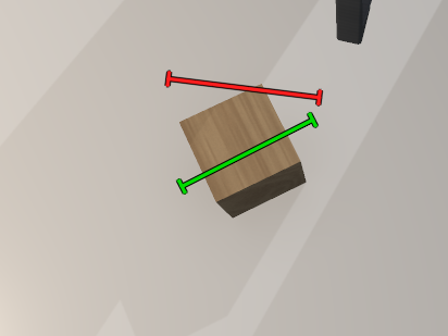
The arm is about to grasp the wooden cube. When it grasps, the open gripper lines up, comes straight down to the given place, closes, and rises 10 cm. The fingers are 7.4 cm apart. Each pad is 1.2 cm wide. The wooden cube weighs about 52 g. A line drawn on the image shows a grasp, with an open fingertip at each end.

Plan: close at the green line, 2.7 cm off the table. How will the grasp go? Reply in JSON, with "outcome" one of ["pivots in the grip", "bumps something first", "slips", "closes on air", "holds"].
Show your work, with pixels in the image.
Open fingertips: (181, 186) and (312, 119)
Way in: clear.
The fingers overlap it by 1.8 cm from their tips.
Width at the pads: 4.3 cm
Once gripped, the pads press on it head-on.
Weight: about 52 g
Center of mass: (246, 154), 0.2 cm horizontally from the middle of where it's gripped
The pads can hold that.
Answer: {"outcome": "holds"}
